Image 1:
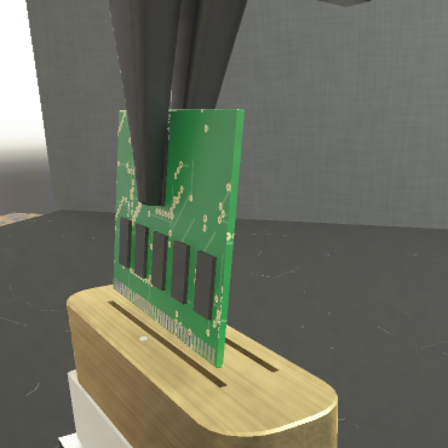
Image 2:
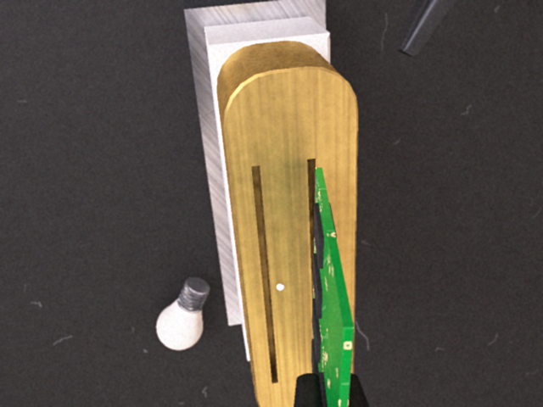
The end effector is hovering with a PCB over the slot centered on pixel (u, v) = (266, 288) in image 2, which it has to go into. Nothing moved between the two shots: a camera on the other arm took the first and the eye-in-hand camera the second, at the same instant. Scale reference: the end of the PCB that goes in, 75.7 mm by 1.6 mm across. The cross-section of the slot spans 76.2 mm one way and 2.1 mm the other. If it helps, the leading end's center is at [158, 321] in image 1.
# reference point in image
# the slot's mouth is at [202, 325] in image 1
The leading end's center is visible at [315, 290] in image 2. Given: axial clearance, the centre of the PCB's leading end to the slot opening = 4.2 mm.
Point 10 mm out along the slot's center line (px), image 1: [200, 291]
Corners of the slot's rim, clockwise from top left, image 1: [148, 294], [154, 293], [277, 368], [269, 370]
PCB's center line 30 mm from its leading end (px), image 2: [326, 376]
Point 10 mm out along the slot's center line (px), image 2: [272, 312]
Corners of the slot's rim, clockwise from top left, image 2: [251, 170], [260, 169], [278, 380], [271, 381]
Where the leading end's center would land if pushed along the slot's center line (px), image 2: [312, 281]
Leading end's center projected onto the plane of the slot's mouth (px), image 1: [159, 335]
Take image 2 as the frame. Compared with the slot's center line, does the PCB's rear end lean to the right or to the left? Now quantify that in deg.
Left, 9 degrees
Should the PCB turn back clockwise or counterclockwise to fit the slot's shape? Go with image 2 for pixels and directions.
counterclockwise
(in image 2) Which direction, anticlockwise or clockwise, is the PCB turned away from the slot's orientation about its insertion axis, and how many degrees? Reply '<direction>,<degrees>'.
clockwise,2
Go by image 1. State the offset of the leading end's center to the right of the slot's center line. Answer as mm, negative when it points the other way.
-12.0
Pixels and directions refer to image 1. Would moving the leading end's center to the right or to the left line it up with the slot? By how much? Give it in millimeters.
Right, 12.0 mm
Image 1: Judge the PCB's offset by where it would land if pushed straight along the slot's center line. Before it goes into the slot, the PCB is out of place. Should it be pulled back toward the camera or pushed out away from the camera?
Pushed out
